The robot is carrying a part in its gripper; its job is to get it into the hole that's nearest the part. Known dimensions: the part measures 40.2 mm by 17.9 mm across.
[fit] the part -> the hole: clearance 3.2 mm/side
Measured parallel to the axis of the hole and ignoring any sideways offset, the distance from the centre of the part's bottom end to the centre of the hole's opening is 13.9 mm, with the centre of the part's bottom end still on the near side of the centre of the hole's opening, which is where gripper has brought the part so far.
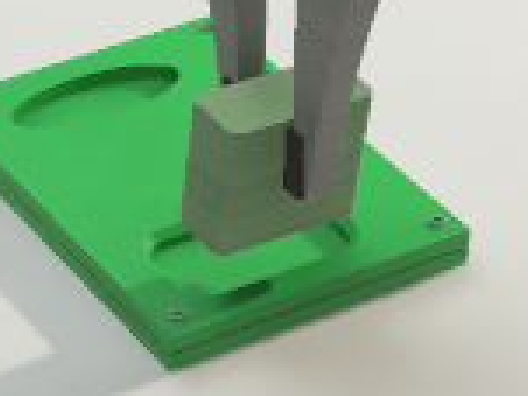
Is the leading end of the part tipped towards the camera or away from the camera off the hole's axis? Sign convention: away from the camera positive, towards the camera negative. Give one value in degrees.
-1

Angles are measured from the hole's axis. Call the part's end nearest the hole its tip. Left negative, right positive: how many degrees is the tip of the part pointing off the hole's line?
-4°

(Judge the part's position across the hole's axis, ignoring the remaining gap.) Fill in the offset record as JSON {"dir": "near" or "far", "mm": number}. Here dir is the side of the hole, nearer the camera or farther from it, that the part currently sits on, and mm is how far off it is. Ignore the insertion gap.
{"dir": "near", "mm": 9}

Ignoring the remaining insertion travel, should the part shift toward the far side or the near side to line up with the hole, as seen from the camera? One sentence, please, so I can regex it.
It should shift toward the far side.

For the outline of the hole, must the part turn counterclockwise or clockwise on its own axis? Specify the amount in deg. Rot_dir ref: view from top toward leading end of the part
Clockwise, 2°

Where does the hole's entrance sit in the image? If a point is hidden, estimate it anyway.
(250, 239)

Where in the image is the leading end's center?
(266, 215)

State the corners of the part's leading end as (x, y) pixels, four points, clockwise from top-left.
(173, 217), (313, 173), (358, 213), (217, 258)

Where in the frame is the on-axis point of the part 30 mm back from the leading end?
(281, 108)

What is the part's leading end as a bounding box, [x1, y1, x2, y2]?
[173, 173, 358, 258]

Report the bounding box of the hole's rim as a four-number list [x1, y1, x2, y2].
[140, 185, 360, 296]

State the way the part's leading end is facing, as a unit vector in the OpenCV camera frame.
[-0.03, 0.84, 0.55]

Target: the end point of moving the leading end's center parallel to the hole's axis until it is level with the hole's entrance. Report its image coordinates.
(263, 262)

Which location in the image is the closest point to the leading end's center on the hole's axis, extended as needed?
(253, 192)
